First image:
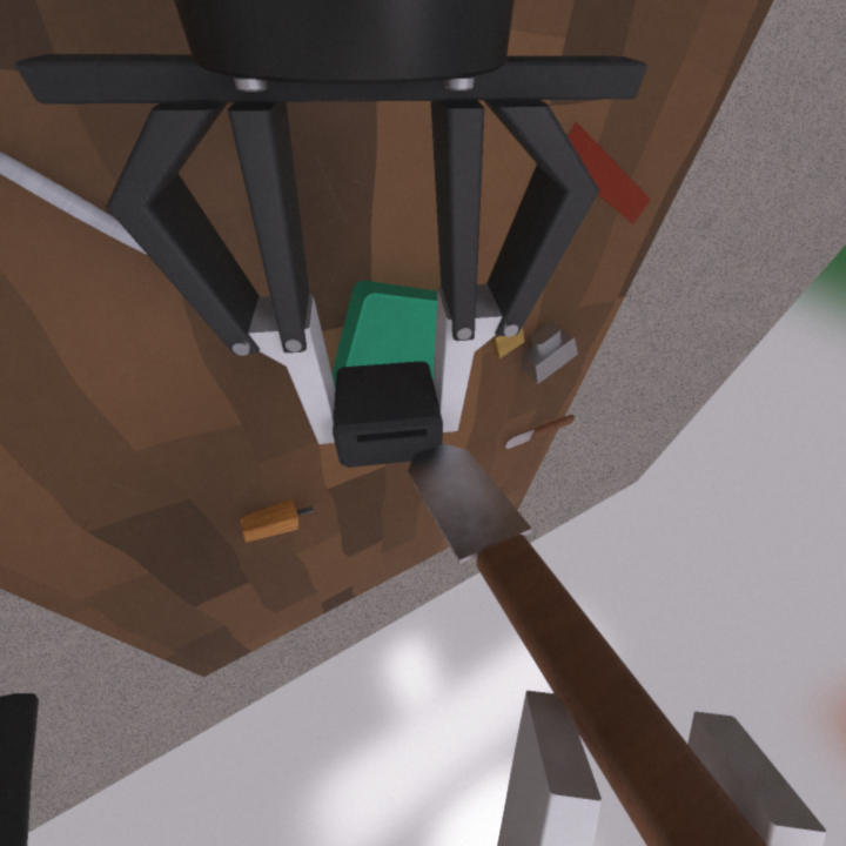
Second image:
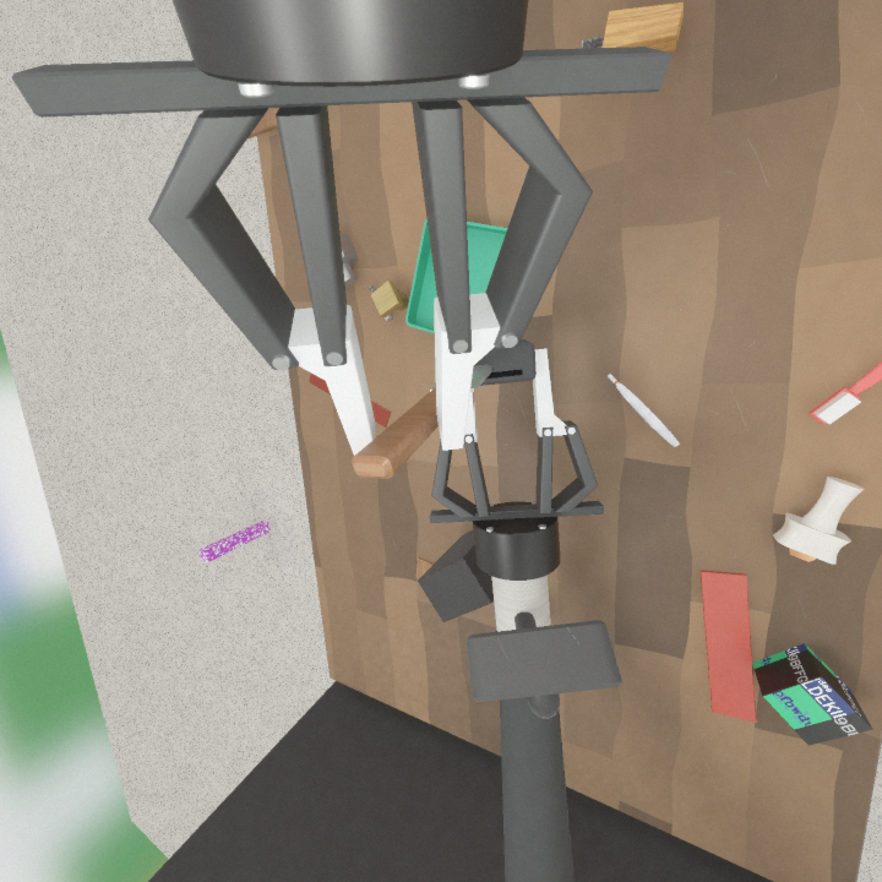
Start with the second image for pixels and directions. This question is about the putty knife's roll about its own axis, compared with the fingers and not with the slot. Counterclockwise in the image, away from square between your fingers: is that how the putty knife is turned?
Yes
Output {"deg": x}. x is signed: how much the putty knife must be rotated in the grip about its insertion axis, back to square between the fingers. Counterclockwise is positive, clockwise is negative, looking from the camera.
{"deg": -6}
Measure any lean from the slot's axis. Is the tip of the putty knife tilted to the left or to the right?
The tip is tilted to the right.
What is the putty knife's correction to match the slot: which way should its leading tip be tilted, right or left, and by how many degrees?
Left, 15 degrees
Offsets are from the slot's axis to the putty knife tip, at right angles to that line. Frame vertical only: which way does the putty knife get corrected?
Toward the bottom
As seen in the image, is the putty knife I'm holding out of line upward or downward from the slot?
upward
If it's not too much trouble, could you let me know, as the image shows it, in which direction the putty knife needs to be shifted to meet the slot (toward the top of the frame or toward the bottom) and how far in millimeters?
Toward the bottom of the frame, 5 mm
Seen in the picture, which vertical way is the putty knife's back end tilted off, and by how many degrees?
Down, 10°
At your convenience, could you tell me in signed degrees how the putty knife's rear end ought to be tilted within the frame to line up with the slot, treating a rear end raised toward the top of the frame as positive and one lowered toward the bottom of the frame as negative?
+10°
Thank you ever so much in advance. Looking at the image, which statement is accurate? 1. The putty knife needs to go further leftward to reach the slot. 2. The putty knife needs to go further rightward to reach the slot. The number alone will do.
2
